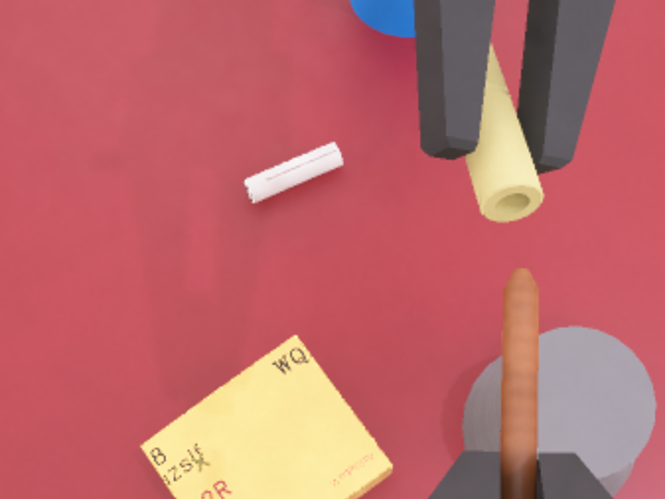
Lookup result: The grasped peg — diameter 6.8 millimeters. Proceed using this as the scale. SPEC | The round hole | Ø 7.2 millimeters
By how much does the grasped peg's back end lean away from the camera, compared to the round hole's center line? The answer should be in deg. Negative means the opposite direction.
9

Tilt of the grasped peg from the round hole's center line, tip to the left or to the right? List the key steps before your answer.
Tip at (521, 270)
30 mm back along its center line: (519, 422)
If it were straight, that would be at (563, 410)
The difference has a component of 46.6 px to the left
At about 5.46 px/mm, that's 46.6 / 5.46 = 8.5 mm
Its back end leans asin(8.5 / 30) = 16° that way, so its tip points to the right
=> Right

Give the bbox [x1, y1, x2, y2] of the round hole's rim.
[495, 193, 529, 214]

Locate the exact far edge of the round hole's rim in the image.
(515, 213)

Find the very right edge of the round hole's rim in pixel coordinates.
(529, 199)

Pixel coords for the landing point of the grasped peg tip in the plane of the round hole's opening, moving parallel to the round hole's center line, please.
(501, 205)
